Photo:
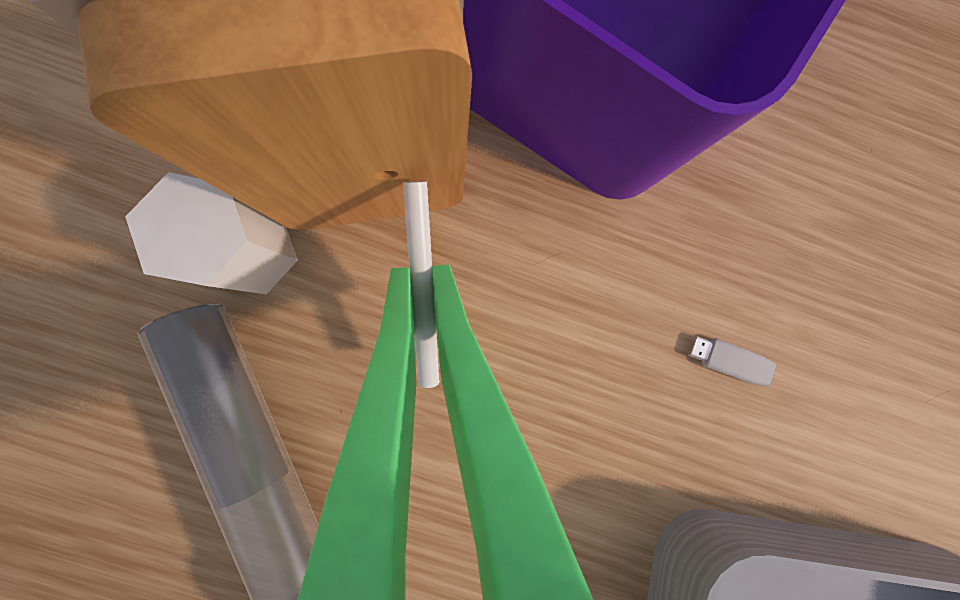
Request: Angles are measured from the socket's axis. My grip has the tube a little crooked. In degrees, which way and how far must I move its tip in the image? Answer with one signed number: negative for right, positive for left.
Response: 5°

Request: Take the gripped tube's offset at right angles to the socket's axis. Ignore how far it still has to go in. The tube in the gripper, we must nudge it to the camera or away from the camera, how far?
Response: To the camera, 1.3 mm.

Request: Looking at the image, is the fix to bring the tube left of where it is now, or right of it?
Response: The fix is to bring it left.

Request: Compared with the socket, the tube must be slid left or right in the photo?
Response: Left

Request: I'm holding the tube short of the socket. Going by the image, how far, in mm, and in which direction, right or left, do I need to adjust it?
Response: 7.6 mm, left

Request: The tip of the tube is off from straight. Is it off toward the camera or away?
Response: toward

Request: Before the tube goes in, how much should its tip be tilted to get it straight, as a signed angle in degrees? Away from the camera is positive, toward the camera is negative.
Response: +21°

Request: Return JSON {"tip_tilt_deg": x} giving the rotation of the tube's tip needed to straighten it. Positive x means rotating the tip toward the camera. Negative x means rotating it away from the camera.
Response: {"tip_tilt_deg": -21}
